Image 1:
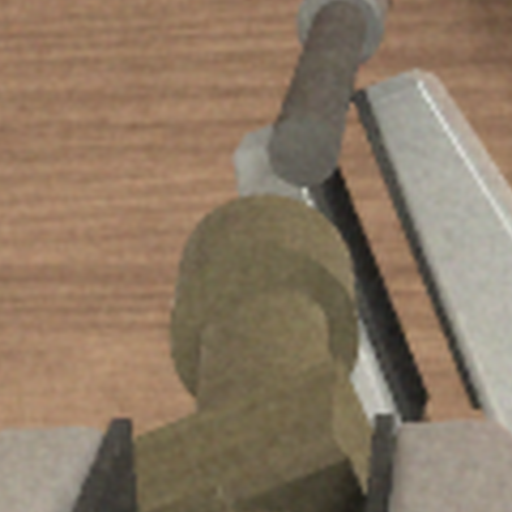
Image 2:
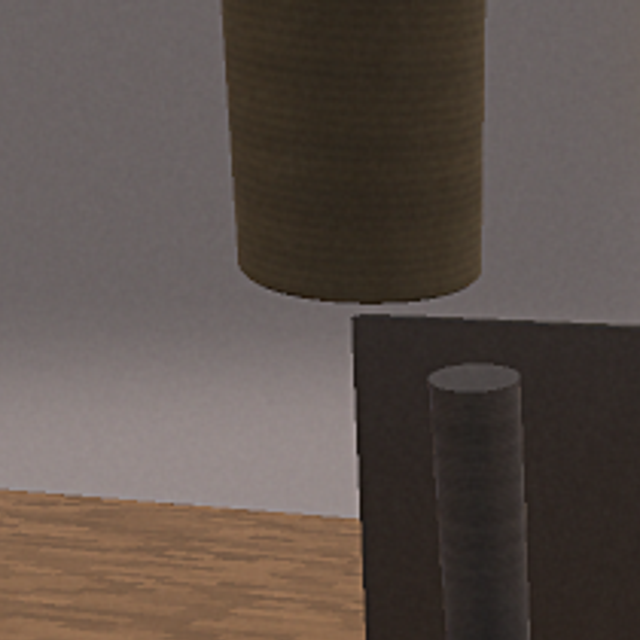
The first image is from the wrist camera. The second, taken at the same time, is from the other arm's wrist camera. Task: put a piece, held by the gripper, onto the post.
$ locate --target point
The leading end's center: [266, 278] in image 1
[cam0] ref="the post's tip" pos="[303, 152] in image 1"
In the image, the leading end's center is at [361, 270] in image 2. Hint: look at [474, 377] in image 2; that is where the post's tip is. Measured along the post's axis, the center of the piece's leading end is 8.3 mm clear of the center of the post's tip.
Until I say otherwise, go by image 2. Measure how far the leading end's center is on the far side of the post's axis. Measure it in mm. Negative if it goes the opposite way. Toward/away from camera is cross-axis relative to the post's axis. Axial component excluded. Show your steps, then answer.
Image 2: leading end at [361, 270], post at [474, 377]
Image 1: leading end at [266, 278], post at [303, 152]
Let g be the gap along the axis, d the offset away from image 2's camera, and s the offset to the right in image 2
s ≈ -6.2 mm
In image 2 it looks 6.2 mm out along the axis: 0.96 g + 0.3 d + 0.01 s = 6.2
In image 1 it looks 10.2 mm out along the axis: 0.22 g - 0.67 d - 0.71 s = 10.2
Solving: g = 8.4 mm, d = -5.9 mm
So: -5.9
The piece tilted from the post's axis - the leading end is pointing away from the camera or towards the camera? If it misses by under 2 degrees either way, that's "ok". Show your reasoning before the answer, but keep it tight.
If it were straight, the piece would be seen about 77° from end-on
It's seen about 74° from end-on
Its back end leans 77 - 74 = 3° towards the camera, so its leading end points away from the camera
So: away
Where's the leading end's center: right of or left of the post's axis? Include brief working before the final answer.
Leading end at [361, 270], post at [474, 377]
Gap along the axis ≈ 8.3 mm
Pushed straight on, it lands at [373, 411]
Its miss has a component of 102.4 px left
Scale that way ≈ 16.4 px/mm
Offset = 102.4 / 16.4 = 6.2 mm
So: left
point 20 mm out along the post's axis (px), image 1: [285, 211]
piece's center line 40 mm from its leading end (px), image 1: [262, 453]
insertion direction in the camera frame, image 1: [-0.02, -0.35, 0.94]
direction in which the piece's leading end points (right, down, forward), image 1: [-0.09, -0.35, 0.93]
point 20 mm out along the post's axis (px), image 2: [455, 33]
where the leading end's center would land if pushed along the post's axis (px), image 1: [274, 250]
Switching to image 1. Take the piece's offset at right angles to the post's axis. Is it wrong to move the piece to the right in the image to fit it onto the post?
No
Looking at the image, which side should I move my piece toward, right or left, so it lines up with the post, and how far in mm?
Right, 2.6 mm
